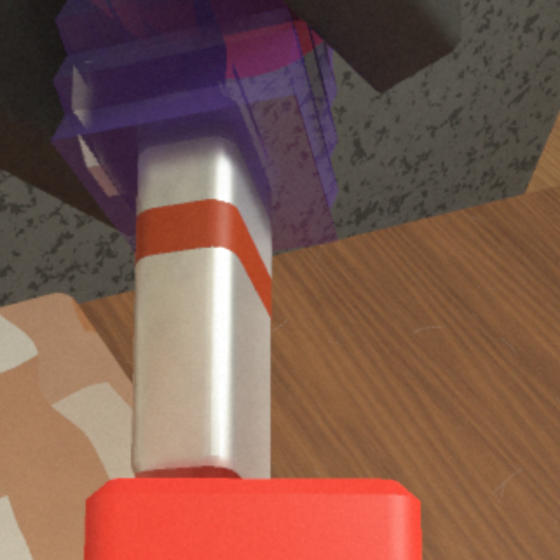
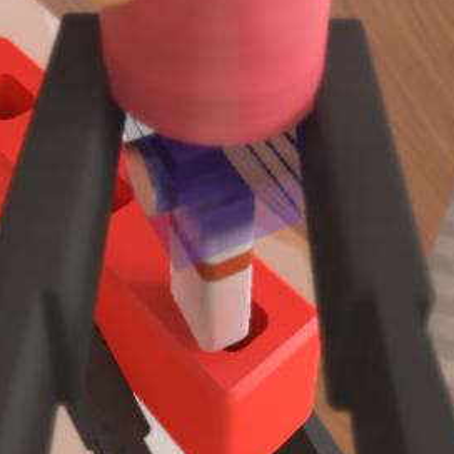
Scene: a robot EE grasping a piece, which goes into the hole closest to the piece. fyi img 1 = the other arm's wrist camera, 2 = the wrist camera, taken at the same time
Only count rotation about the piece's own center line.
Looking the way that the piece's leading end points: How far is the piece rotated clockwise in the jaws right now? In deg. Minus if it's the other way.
-27

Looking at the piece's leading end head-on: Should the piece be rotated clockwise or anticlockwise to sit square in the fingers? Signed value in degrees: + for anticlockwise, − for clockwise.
+27

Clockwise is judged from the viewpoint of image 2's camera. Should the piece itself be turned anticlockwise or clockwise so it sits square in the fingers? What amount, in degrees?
Clockwise, 27°
